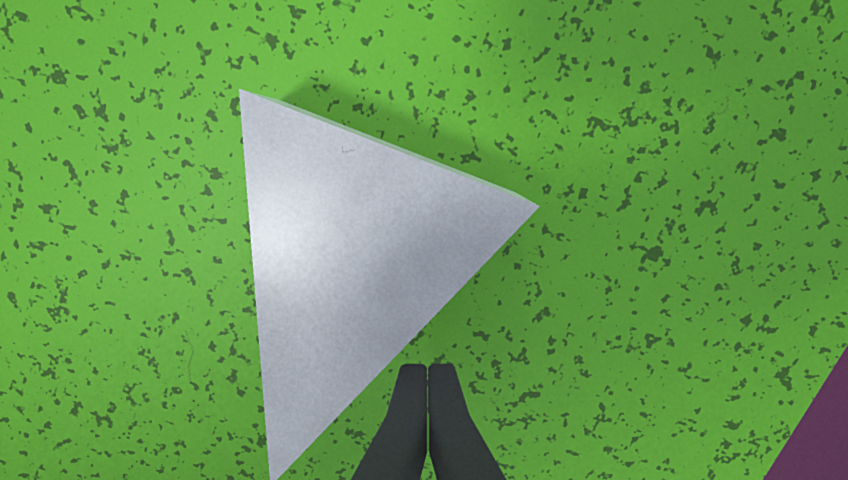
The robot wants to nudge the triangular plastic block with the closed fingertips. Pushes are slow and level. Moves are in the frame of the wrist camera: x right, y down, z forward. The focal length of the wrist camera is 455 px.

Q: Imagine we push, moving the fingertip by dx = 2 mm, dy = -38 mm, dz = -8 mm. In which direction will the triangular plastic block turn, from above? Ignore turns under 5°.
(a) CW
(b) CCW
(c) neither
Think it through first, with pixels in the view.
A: The push goes from [427, 384] to [434, 247].
In the view, it goes mostly up.
The center of mass is at [356, 259]. Projected to the push's height, it's at [352, 266].
The push's line passes right of the center of mass.
Pushing up, right of the center of mass, turns it counterclockwise.
Answer: b

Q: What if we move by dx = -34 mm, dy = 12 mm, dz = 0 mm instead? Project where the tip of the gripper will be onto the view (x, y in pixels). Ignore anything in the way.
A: [303, 429]

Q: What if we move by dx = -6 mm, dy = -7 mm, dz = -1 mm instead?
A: [406, 359]

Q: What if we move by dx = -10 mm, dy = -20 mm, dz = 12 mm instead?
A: [392, 305]

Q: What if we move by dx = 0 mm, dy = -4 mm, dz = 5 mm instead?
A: [427, 366]

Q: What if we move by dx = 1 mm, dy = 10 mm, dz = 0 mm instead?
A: [430, 421]

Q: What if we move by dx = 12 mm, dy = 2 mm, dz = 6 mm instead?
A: [469, 385]
